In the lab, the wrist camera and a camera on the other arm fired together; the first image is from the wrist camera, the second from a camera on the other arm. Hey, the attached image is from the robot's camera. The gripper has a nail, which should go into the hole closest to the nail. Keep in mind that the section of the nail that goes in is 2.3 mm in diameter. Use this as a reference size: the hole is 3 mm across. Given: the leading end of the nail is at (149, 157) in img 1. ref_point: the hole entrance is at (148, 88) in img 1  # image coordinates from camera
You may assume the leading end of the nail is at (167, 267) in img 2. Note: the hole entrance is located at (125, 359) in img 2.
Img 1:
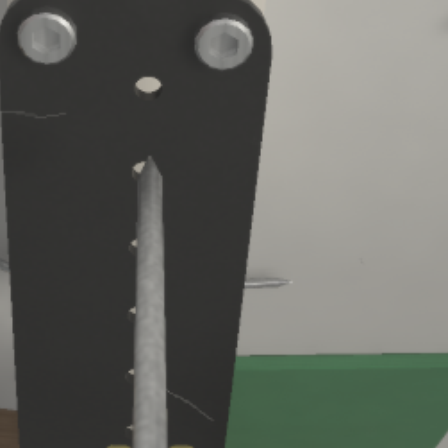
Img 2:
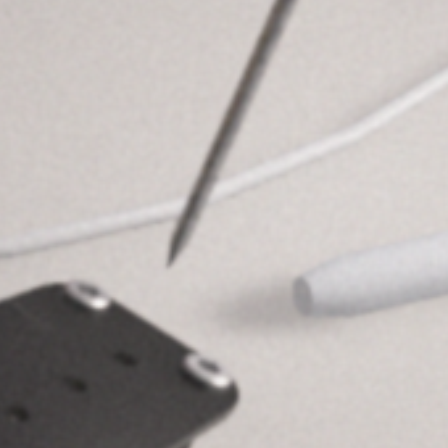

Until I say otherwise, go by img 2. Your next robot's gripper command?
It's lined up and straight, so guide it straight in.
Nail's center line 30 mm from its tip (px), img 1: (149, 415)
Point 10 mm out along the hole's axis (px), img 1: (148, 140)
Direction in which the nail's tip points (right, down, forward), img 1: [0.00, -0.50, 0.86]
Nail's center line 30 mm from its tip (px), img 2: (283, 6)
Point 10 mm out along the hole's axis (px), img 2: (156, 288)
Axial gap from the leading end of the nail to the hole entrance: 12.9 mm
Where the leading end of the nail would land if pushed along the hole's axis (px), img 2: (126, 360)
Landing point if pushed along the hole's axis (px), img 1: (149, 88)
